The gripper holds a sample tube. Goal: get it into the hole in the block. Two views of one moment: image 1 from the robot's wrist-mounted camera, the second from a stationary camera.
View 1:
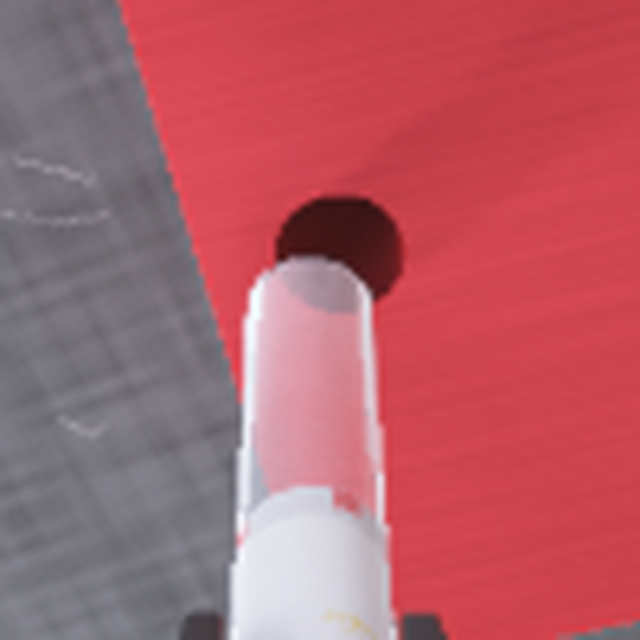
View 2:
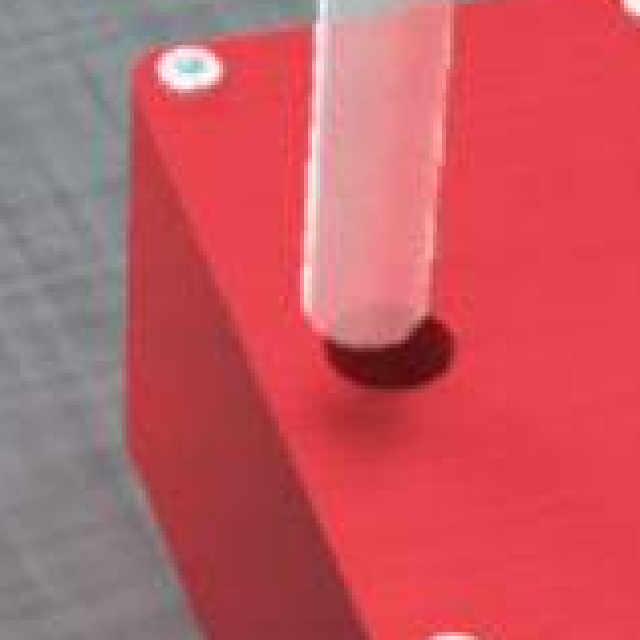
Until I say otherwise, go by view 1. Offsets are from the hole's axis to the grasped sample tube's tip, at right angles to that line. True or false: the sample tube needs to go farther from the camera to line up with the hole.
False
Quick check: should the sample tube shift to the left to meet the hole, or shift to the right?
It should shift to the right.
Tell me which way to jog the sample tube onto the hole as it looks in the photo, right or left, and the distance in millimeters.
Right, 3 millimeters
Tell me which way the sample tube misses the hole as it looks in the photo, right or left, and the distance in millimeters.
Left, 3 millimeters
